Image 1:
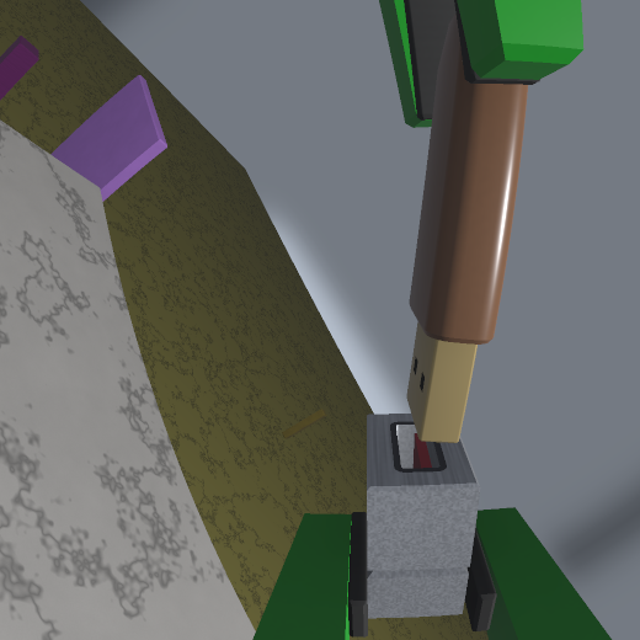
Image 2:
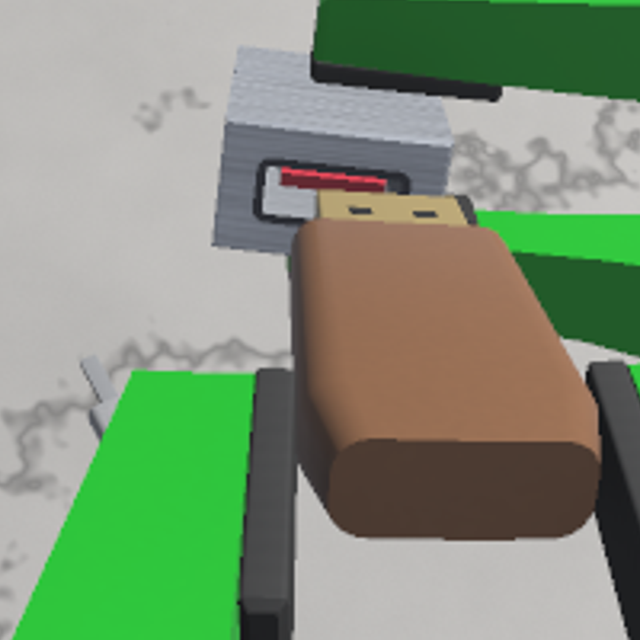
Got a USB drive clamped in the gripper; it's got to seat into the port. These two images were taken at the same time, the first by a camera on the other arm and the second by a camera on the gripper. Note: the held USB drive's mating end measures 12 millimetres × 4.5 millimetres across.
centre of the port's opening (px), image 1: (416, 444)
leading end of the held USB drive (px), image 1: (430, 419)
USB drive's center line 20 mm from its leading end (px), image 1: (457, 252)
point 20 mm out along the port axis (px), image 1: (420, 295)
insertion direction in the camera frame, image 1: [0.00, 0.98, 0.21]
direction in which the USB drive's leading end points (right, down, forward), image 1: [-0.12, 0.97, 0.22]
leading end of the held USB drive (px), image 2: (384, 217)
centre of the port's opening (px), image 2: (331, 197)
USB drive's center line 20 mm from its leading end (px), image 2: (408, 301)
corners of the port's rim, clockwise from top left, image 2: (267, 166), (402, 180), (395, 227), (261, 213)
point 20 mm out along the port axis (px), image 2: (337, 301)
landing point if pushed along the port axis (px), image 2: (380, 191)
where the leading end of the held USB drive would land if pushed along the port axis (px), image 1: (428, 460)

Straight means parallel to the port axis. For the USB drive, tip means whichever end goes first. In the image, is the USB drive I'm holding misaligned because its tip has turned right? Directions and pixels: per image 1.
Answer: No

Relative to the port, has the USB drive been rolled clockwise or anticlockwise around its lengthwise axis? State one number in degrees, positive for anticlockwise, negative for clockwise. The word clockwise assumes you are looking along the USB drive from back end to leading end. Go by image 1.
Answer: 2

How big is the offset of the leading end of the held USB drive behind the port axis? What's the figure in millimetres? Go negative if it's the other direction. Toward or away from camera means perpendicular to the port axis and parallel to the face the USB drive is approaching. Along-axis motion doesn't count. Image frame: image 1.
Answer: -4.1

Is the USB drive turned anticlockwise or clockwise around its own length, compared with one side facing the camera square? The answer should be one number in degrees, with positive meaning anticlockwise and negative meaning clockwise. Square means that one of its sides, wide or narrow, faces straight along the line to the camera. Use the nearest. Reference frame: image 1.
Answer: 14

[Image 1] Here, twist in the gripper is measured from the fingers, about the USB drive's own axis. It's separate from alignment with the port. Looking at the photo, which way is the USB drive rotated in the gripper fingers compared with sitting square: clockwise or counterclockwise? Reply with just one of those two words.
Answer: clockwise

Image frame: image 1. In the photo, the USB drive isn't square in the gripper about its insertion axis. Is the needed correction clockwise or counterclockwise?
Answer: Counterclockwise

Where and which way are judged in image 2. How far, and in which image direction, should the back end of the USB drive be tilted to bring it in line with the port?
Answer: 2° to the left

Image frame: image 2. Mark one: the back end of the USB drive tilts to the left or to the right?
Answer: right

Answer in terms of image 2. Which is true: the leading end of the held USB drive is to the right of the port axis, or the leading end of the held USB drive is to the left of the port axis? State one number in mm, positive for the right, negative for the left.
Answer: 4.4

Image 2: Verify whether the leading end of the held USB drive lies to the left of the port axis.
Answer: no
